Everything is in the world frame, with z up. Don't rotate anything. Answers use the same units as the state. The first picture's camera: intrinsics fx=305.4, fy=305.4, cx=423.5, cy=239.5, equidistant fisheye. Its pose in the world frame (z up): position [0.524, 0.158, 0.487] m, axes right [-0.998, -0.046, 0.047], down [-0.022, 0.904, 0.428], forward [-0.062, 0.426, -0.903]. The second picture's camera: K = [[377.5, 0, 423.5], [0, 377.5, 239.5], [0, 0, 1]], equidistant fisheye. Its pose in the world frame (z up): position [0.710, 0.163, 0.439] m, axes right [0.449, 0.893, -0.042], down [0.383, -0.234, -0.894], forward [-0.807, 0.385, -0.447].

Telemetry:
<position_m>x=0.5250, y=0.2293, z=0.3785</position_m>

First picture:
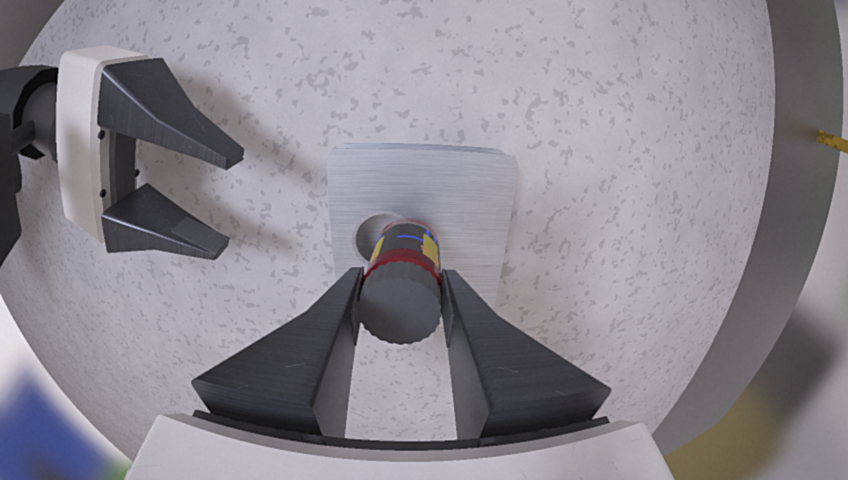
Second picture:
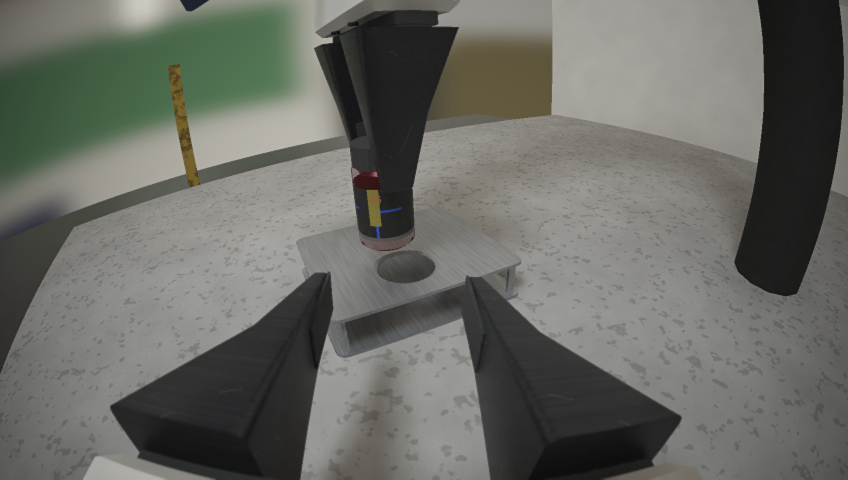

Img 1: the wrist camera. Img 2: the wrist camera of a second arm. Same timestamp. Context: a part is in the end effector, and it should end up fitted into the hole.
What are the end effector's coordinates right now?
x=0.5250, y=0.2293, z=0.3785
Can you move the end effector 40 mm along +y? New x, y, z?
x=0.5250, y=0.2693, z=0.3785
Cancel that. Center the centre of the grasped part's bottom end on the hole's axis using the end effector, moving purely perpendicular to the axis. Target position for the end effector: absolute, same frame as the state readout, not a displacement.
x=0.5388, y=0.2339, z=0.3785
